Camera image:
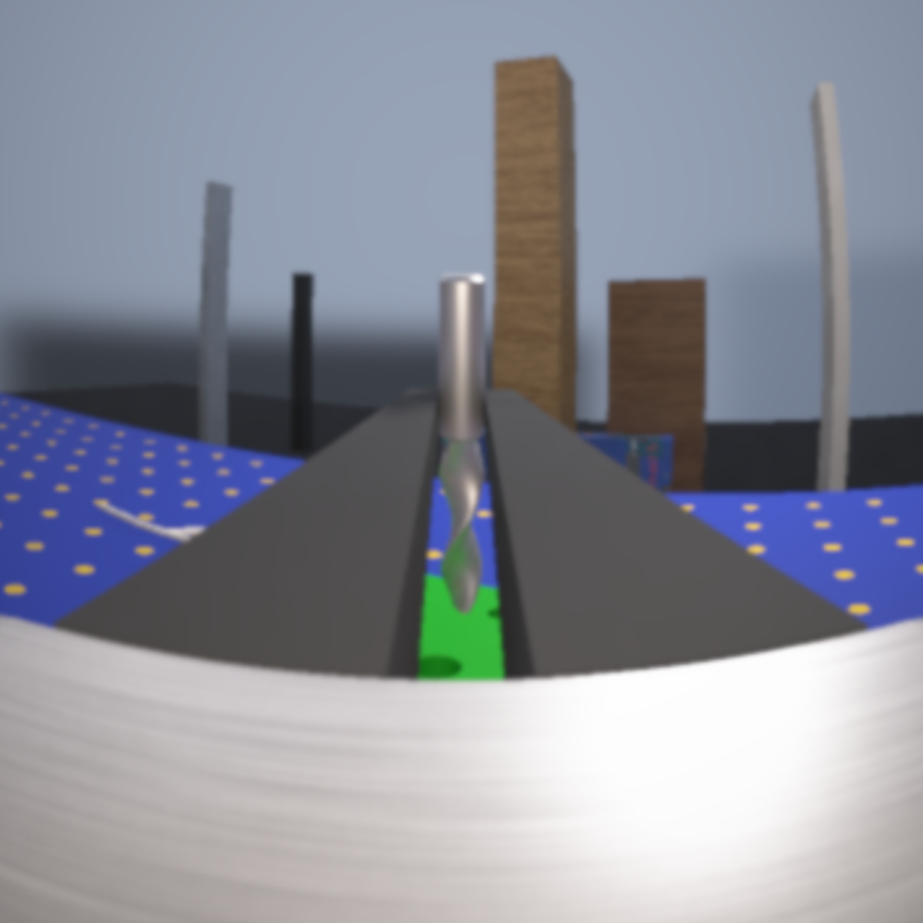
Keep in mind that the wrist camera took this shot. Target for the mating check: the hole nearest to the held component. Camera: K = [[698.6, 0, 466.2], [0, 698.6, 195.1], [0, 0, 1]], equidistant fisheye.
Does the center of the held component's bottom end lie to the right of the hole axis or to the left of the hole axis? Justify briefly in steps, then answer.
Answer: Lower end at (461,603), hole at (436,666)
Gap along the axis ≈ 14.4 mm
Pushed straight in, it lands at (460,649)
Its miss has a component of 24.2 px to the right
Scale that way ≈ 3.89 px/mm
Offset = 24.2 / 3.89 = 6.2 mm
So: right

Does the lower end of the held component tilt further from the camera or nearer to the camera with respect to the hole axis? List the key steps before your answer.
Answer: If it were straight, the held component would be seen about 66° from end-on
It's seen about 57° from end-on
Its back end leans 66 - 57 = 9° nearer to the camera, so its lower end points further from the camera
So: further

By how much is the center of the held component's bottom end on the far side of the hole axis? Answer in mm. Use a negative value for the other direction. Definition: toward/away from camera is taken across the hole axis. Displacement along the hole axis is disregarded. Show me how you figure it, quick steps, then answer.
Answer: Lower end at (461,603), hole at (436,666)
Gap along the axis ≈ 14.4 mm
Pushed straight in, it lands at (460,649)
Its miss has a component of 16.5 px further from the camera
Scale that way ≈ 1.73 px/mm
Offset = 16.5 / 1.73 = 9.5 mm
So: 9.5
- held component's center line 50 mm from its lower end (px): (461,428)
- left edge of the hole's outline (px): (411,665)
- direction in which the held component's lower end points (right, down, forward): [0.00, 1.00, -0.01]
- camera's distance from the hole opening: 18.9 cm
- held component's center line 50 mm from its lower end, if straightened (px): (462,421)
